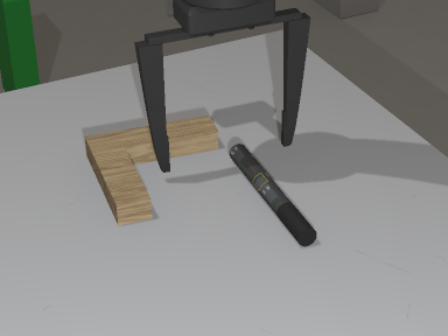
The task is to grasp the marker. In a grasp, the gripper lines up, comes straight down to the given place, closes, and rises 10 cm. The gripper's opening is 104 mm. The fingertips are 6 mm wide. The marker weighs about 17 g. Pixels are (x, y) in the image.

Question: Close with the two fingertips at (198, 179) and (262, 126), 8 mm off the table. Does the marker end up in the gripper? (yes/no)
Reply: no
